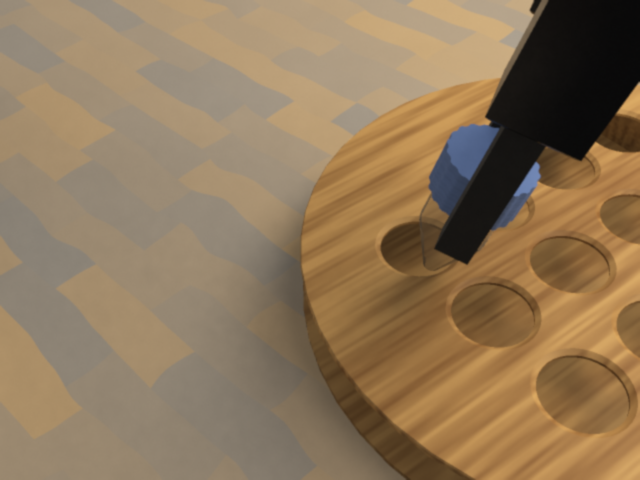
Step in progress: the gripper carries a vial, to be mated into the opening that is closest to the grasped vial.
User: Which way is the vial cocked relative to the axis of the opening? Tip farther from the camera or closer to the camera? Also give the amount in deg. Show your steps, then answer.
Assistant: Tip at (430, 264)
10 mm back along its center line: (441, 246)
If it were straight, that would be at (433, 243)
The difference has a component of 1.1 px closer to the camera
At about 2.24 px/mm, that's 1.1 / 2.24 = 0.5 mm
Its top leans asin(0.5 / 10) = 3° that way, so its tip points farther from the camera
=> 3° farther

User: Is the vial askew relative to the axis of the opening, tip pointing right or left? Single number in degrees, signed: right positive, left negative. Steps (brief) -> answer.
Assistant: Tip at (430, 264)
10 mm back along its center line: (441, 246)
If it were straight, that would be at (433, 243)
The difference has a component of 8.5 px right
At about 3.17 px/mm, that's 8.5 / 3.17 = 2.7 mm
Its top leans asin(2.7 / 10) = 16° that way, so its tip points left
=> -16

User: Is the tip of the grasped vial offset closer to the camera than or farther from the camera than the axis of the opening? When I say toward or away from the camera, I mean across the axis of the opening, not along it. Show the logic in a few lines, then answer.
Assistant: Tip at (430, 264), opening at (418, 245)
Gap along the axis ≈ 0.9 mm
Pushed straight in, it lands at (430, 266)
Its miss has a component of 18.8 px closer to the camera
Scale that way ≈ 2.17 px/mm
Offset = 18.8 / 2.17 = 8.7 mm
=> Closer

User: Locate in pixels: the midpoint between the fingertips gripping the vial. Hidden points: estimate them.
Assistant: (470, 204)

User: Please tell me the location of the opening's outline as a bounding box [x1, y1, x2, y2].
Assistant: [380, 219, 456, 274]

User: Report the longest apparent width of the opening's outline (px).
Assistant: 76

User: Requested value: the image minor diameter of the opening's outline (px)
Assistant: 54

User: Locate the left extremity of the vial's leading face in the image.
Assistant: (423, 262)

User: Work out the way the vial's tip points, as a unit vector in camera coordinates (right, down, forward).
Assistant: [-0.23, 0.61, 0.76]

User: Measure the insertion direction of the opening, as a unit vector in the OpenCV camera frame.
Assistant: [0.03, 0.70, 0.72]

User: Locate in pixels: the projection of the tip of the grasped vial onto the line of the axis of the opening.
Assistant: (418, 243)

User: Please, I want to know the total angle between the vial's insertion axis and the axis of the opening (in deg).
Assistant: 16
